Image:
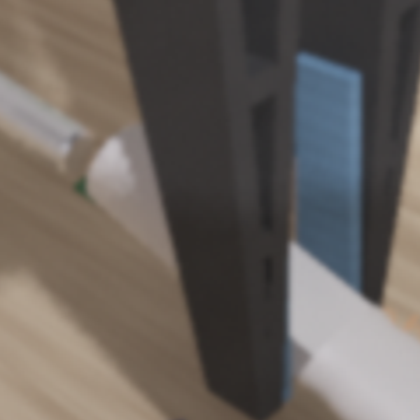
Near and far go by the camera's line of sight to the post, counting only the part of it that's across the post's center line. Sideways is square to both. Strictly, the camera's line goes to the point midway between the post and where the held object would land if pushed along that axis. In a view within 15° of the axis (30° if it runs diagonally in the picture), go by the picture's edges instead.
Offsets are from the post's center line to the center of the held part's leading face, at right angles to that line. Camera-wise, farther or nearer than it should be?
Nearer
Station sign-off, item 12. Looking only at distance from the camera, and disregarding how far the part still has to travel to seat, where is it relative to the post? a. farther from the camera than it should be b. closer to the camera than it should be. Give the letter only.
b
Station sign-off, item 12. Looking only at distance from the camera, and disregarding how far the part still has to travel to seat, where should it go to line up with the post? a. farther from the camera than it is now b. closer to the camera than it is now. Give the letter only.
a
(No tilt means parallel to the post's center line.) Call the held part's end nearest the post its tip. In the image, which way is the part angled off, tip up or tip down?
Tip up
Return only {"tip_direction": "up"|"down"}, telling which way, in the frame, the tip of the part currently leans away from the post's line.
{"tip_direction": "up"}
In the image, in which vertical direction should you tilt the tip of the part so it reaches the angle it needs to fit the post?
Down
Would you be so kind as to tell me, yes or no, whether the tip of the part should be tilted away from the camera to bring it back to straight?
Yes
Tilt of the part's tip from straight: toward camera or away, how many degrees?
Toward, 6°
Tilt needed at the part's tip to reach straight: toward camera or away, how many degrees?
Away, 6°
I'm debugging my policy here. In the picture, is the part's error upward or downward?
Upward
